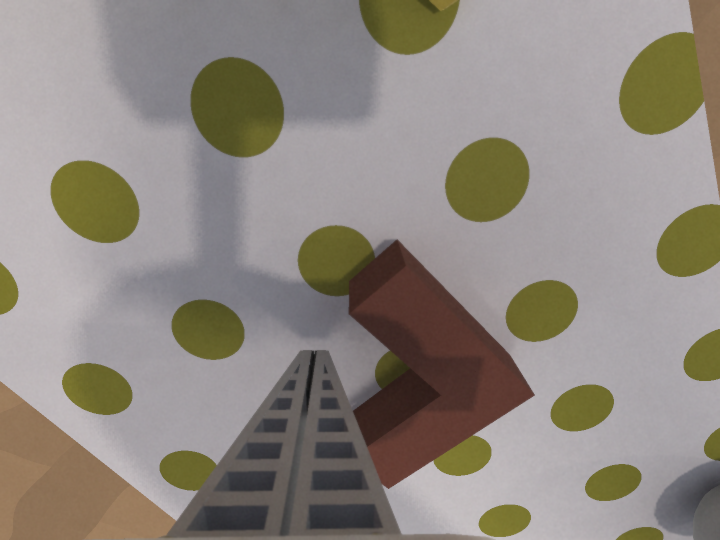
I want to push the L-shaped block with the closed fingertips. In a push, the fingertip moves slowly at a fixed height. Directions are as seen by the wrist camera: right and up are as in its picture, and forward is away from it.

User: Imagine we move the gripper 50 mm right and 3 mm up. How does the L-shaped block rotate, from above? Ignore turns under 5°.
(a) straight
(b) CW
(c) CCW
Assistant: b
